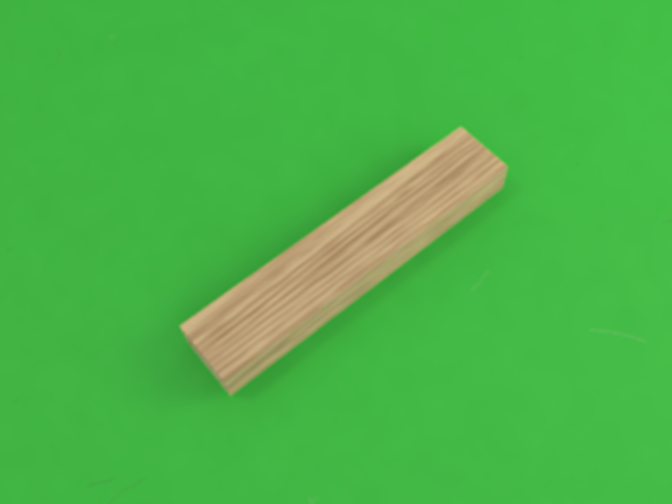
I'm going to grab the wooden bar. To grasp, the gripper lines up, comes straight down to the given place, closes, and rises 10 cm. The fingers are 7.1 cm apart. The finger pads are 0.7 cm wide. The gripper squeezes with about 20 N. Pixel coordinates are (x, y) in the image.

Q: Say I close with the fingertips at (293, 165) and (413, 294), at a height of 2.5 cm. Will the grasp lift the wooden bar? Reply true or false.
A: false
